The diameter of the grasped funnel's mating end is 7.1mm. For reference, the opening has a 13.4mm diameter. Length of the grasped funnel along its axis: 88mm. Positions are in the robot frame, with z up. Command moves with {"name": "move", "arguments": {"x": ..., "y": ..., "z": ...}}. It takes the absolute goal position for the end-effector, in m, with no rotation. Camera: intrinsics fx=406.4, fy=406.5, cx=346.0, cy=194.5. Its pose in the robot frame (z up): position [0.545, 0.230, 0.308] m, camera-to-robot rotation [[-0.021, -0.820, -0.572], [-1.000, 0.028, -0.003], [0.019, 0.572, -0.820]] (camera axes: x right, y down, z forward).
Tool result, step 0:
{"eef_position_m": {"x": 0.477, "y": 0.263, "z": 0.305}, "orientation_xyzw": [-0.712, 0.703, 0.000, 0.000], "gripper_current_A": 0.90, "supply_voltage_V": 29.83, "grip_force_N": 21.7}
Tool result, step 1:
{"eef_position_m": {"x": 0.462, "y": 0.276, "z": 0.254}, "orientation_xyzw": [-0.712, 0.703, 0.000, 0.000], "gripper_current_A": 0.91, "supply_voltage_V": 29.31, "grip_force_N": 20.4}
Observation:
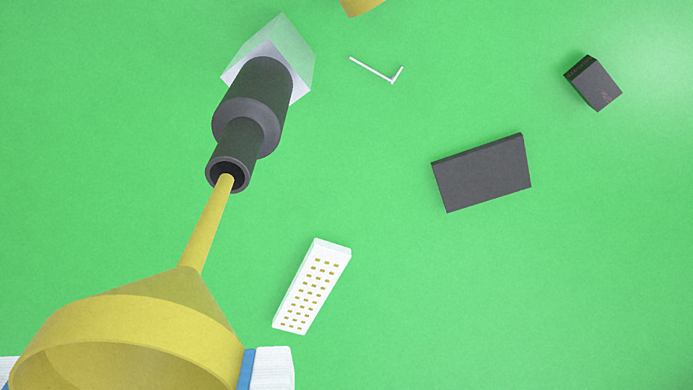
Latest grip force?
20.4 N
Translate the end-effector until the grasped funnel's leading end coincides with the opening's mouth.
{"name": "move", "arguments": {"x": 0.463, "y": 0.276, "z": 0.254}}
